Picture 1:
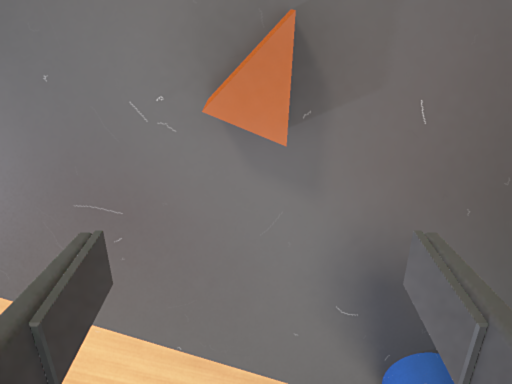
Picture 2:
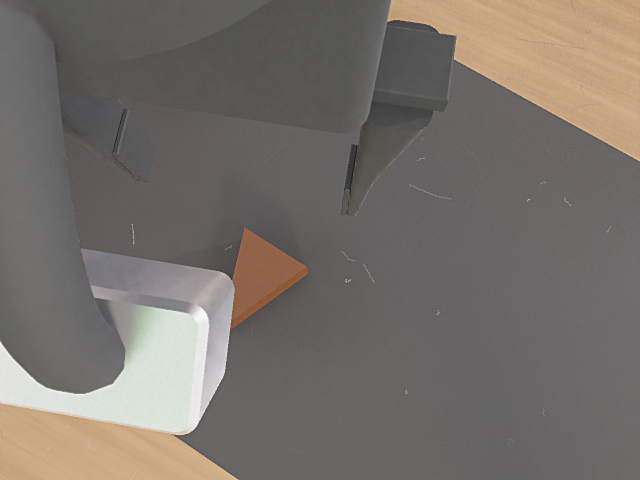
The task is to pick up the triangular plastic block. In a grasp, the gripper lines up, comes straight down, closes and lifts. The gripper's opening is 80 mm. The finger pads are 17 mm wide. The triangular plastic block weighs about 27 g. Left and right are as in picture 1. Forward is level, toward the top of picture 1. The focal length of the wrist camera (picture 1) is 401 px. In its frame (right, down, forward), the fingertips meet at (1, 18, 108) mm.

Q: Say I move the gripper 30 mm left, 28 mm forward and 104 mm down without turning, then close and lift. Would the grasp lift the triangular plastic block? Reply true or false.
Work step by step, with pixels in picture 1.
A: Open fingertips: (110, 83) and (278, 82)
Their height above the table: 12 mm
Way in: a finger hits the triangular plastic block at (284, 69).
Answer: false

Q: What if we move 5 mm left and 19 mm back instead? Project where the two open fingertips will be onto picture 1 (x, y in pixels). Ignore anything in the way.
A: (100, 313) and (377, 313)

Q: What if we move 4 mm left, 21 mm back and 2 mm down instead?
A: (108, 312) and (379, 313)

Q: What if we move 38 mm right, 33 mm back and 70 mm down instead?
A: (254, 229) and (428, 229)

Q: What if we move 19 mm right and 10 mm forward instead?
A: (178, 224) and (489, 224)
